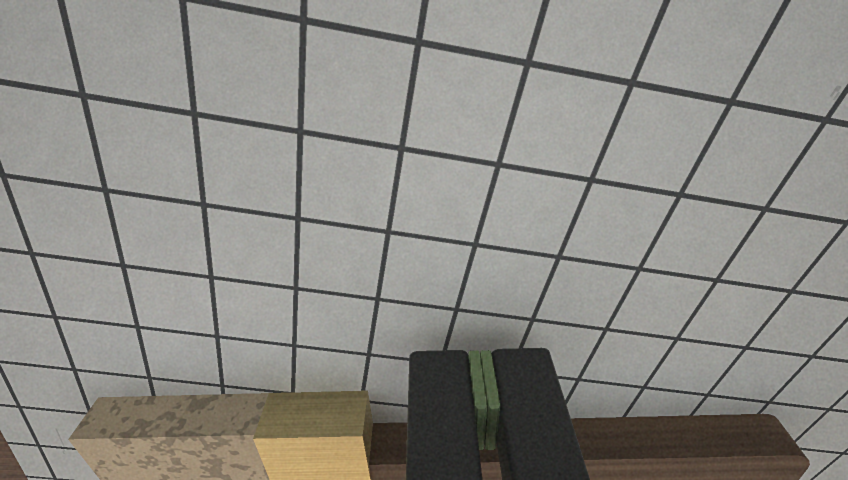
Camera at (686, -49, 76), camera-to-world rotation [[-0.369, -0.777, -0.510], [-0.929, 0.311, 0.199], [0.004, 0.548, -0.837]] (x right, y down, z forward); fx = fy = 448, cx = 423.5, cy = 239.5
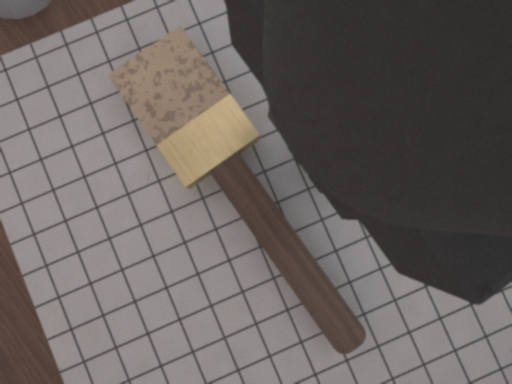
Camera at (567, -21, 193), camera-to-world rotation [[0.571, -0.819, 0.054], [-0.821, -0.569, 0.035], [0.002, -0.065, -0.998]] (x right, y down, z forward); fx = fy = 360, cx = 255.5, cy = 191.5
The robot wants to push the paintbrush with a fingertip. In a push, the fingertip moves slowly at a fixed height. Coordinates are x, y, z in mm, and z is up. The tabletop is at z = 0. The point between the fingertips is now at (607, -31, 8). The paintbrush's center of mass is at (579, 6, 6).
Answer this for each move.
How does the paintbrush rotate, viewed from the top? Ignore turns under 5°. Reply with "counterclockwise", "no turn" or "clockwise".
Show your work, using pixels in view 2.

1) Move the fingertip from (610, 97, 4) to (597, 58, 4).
Center of mass: (226, 166)
Path: (121, 24) to (166, 83)
Looking along the push, its line passes 1 mm left of the center of mass.
That leaves almost no lever to turn it.
Answer: no turn
